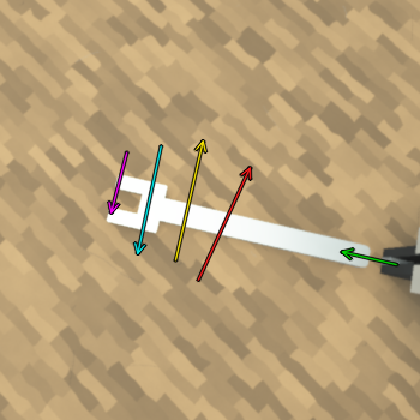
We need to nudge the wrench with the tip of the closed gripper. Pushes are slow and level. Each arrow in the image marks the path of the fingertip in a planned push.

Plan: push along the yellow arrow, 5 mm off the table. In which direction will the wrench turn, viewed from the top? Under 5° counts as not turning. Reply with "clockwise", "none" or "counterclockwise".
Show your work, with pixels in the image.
The push goes from (175, 260) to (203, 141).
In the image, it goes mostly up.
The center of mass is at (227, 225).
The push's line passes left of the center of mass.
Pushing up, left of the center of mass, turns it clockwise.
Answer: clockwise
